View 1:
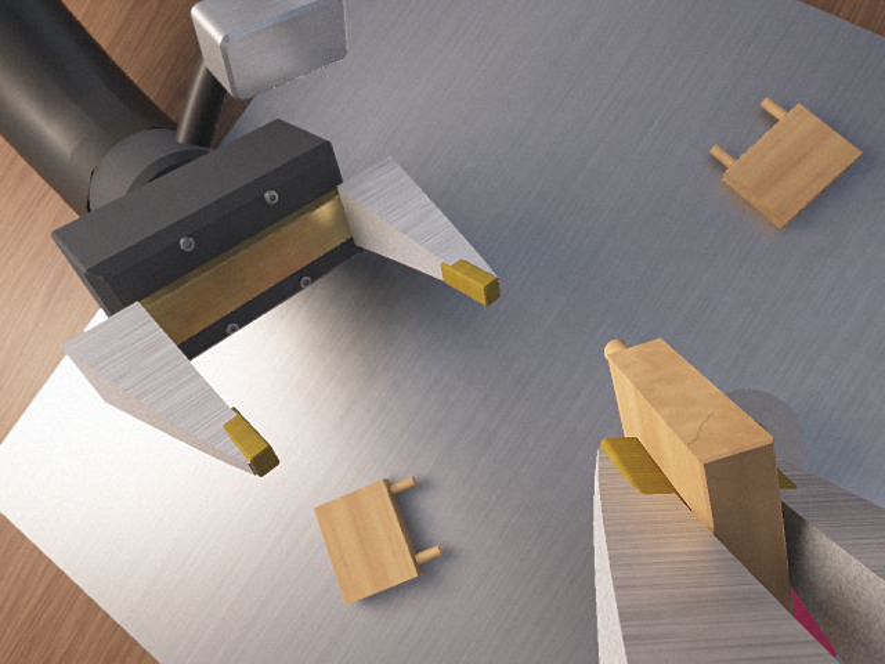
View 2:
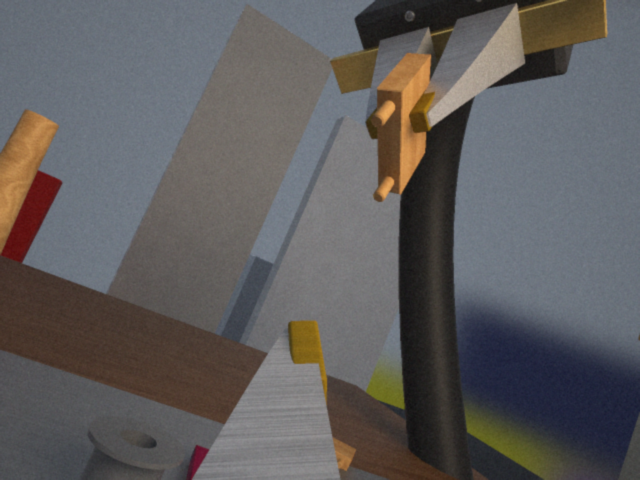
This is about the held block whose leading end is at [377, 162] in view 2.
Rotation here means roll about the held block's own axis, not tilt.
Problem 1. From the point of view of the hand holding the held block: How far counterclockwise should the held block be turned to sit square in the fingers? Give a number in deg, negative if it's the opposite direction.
-17

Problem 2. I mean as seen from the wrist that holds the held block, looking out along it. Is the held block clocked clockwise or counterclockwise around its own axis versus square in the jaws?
Counterclockwise

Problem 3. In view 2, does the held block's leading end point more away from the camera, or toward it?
Toward

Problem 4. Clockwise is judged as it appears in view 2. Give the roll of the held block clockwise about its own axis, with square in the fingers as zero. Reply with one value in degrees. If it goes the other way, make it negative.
17

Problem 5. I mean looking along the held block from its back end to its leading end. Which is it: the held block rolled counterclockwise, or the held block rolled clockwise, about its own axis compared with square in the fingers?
Counterclockwise
